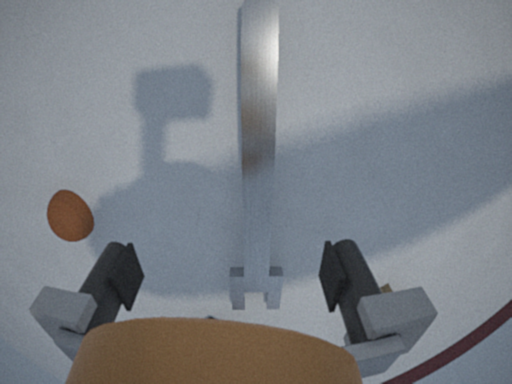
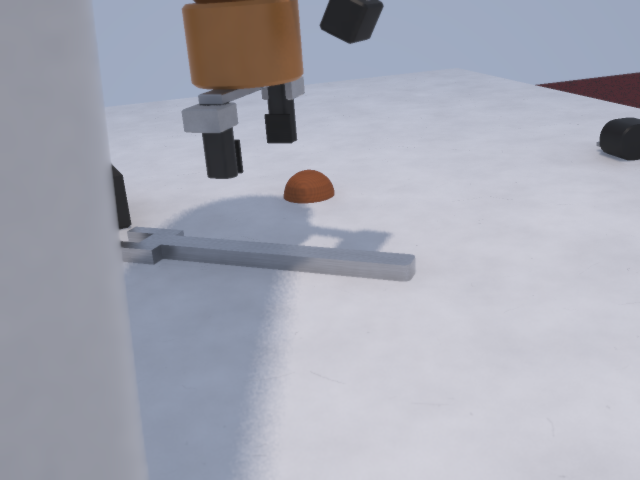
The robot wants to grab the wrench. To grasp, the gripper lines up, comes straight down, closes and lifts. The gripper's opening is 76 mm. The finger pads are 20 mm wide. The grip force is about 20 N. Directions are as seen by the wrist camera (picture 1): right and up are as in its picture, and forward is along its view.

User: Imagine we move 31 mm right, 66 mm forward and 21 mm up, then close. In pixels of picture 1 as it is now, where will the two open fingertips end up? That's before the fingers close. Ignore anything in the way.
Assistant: (227, 204) and (340, 201)

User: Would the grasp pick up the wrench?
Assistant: Yes
